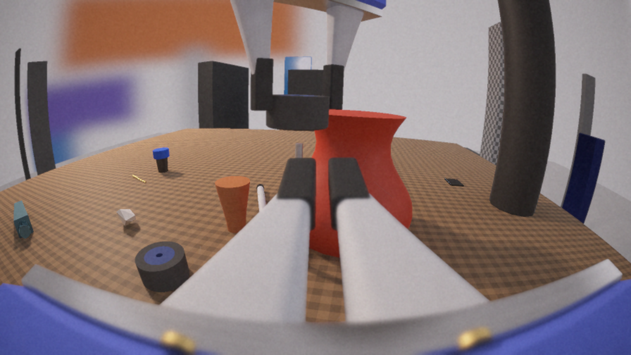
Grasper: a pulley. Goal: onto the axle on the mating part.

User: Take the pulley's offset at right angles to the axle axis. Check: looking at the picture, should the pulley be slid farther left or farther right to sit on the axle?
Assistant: Farther right

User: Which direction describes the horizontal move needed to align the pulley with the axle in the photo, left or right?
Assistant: Right

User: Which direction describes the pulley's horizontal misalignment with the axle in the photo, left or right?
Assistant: Left
